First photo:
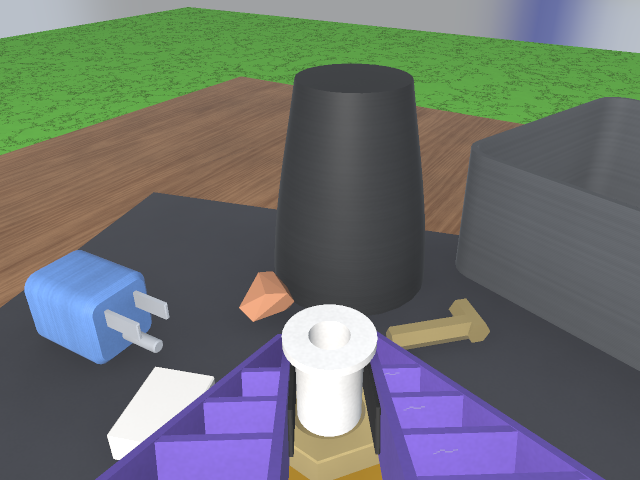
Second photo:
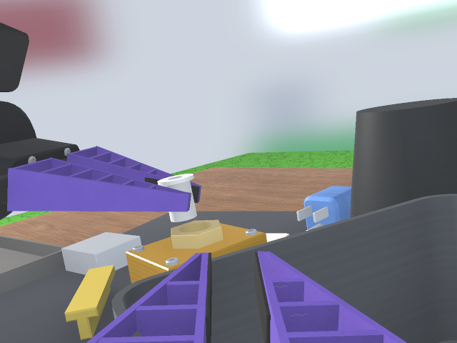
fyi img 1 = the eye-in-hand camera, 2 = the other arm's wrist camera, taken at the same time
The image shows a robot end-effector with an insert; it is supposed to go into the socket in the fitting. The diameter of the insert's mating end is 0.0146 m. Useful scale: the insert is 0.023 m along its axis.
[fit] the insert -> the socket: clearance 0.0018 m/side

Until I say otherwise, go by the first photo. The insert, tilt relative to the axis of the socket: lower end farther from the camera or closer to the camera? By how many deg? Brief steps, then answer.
If it were straight, the insert would be seen about 43° from end-on
It's seen about 41° from end-on
Its back end leans 43 - 41 = 2° closer to the camera, so its lower end points farther from the camera
Answer: farther, 2°
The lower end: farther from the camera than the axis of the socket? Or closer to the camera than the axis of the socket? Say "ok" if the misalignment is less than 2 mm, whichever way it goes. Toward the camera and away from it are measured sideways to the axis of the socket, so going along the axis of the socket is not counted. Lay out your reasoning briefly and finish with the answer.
The first photo: lower end at (329, 409), socket at (327, 408)
The second photo: lower end at (183, 218), socket at (195, 227)
Let g be the gap along the axis, d the offset away from the first photo's camera, and s the offset to the right in the first photo
s ≈ 0.4 mm
In the first photo it looks -0.3 mm out along the axis: 0.68 g + 0.73 d = -0.3
In the second photo it looks 6.0 mm out along the axis: 0.97 g - 0.09 d - 0.24 s = 6.0
Solving: g = 5.7 mm, d = -5.8 mm
Answer: closer
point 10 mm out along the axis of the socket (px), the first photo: (327, 377)
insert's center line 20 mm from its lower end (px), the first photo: (329, 344)
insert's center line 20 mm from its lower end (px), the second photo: (176, 182)
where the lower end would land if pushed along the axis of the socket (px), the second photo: (185, 228)
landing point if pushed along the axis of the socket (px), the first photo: (329, 427)
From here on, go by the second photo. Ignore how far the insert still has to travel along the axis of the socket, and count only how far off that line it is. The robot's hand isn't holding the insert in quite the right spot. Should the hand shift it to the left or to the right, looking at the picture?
It should shift it to the right.
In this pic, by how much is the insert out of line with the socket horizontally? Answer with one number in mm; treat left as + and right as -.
+5.4 mm
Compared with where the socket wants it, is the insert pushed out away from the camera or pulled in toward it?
Pushed out
